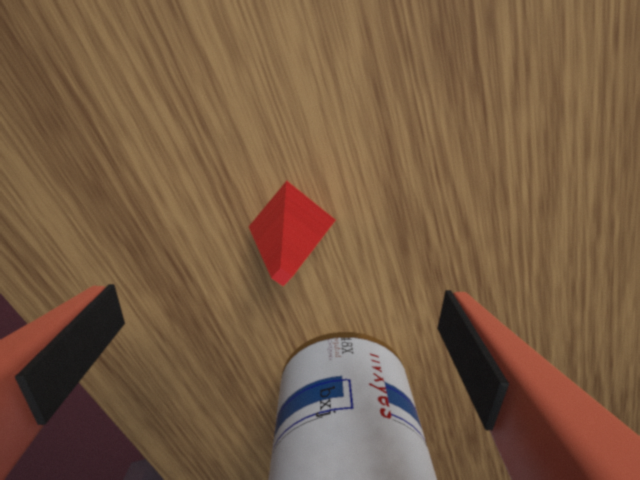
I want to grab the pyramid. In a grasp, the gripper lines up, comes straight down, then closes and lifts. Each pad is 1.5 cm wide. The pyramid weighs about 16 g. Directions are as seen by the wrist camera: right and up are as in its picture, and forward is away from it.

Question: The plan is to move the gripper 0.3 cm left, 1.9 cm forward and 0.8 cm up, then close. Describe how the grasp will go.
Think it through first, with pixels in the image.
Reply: Open fingertips: (142, 270) and (412, 275)
Their height above the table: 4.5 cm
Way in: clear.
The fingers overlap it by 0.4 cm from their tips.
Width at the pads: 0.9 cm
Once gripped, the pads press on it about 20° from head-on.
Weight: about 16 g
Center of mass: (289, 236), 0.0 cm horizontally from the middle of where it's gripped
The pads can hold that.
Answer: It's held firmly, and lifts cleanly.

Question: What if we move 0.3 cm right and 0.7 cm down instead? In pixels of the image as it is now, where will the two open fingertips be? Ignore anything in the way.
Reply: (132, 325) and (451, 330)

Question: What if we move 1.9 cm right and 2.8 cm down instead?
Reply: (184, 396) and (503, 401)

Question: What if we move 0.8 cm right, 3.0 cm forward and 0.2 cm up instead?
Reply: (186, 284) and (434, 289)
